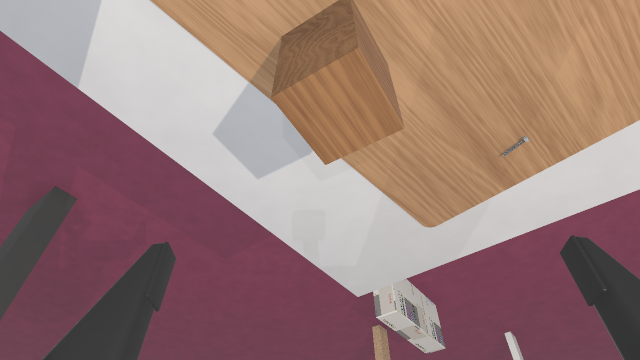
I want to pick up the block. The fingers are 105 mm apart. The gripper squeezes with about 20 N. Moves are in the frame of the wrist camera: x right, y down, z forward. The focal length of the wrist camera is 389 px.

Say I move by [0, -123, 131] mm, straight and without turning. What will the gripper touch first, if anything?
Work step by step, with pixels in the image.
Path of the gripper's tip: [366, 247] to [341, 6]
Height above the table: 229 mm to 50 mm
Nothing is in the way.
Answer: Nothing

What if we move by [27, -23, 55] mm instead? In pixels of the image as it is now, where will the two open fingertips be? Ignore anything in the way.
[288, 169] and [546, 164]

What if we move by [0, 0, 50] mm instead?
[220, 227] and [484, 223]

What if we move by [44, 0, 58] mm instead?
[328, 226] and [581, 222]

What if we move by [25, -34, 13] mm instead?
[270, 130] and [621, 122]
